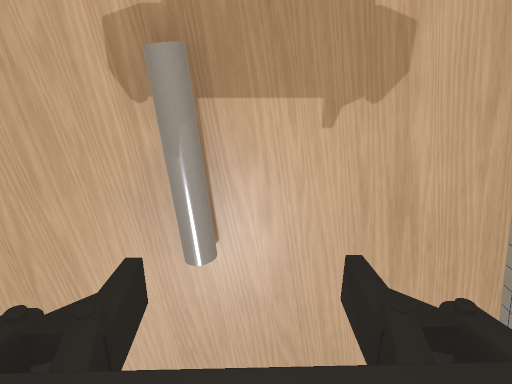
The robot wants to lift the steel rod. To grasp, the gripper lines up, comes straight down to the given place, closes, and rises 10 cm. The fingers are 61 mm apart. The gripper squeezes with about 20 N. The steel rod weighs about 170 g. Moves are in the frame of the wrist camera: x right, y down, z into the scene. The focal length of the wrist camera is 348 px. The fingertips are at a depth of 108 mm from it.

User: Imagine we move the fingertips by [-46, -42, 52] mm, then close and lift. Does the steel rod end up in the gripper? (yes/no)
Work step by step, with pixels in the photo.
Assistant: Open fingertips: [79, 159] and [214, 159]
Their height above the table: 8 mm
Way in: clear.
The fingers overlap it by 9 mm from their tips.
Width at the pads: 16 mm
Once gripped, the pads press on it head-on.
Weight: about 170 g
Center of mass: [184, 162], 1 mm horizontally from the middle of where it's gripped
The pads can hold that.
Answer: yes
